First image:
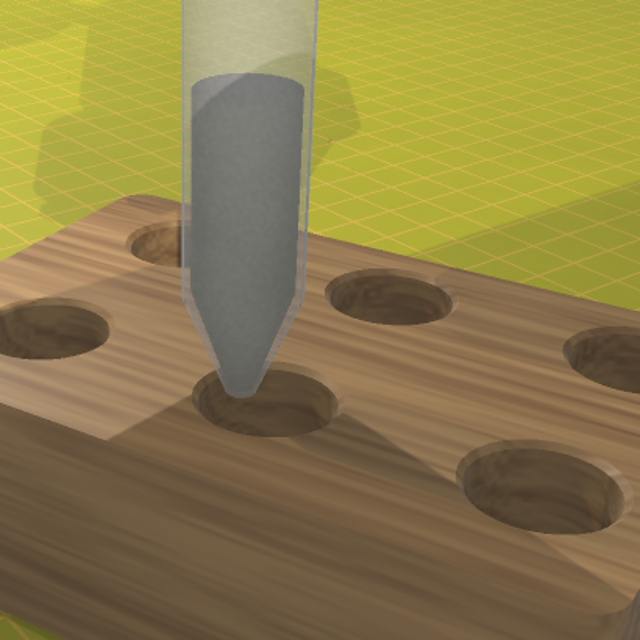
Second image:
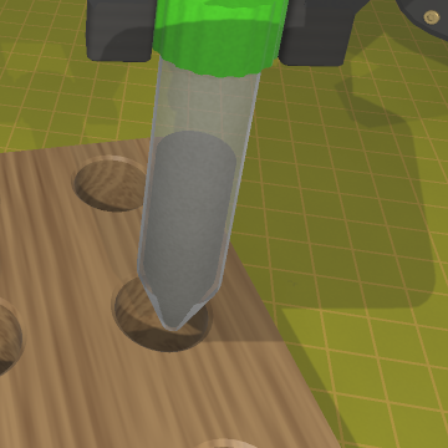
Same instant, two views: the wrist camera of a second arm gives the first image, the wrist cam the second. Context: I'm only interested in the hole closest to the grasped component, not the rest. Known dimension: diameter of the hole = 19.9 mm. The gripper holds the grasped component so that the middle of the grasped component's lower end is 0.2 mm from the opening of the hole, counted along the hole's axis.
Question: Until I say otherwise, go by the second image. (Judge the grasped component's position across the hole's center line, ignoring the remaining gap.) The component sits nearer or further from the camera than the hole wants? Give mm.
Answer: Nearer, 3 mm.
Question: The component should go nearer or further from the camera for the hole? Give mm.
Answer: Further, 3 mm.
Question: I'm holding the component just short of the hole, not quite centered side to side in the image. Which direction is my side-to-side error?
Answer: Rightward.
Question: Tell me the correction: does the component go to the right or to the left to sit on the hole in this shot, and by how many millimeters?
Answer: To the left, 2 millimeters
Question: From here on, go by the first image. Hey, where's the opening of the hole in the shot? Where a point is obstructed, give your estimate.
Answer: (268,397)
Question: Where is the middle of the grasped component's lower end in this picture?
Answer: (240,390)
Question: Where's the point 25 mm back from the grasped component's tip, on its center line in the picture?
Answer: (244,228)
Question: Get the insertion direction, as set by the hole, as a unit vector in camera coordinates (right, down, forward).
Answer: [0.01, 0.89, 0.46]
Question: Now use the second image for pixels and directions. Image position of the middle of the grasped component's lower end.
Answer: (171,322)
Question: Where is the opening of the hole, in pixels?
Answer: (161,307)
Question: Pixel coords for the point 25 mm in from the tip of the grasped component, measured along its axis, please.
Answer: (184,233)
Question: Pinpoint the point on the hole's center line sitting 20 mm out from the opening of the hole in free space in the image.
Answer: (171,238)
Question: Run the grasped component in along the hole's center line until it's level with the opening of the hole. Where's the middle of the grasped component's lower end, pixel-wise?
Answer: (171,323)
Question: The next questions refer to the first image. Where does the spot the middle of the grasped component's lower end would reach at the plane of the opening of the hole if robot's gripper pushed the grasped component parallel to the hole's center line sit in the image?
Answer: (240,391)
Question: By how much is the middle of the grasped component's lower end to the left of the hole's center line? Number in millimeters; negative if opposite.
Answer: 4
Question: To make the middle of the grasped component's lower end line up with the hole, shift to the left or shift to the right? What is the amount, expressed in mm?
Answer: 4 mm right
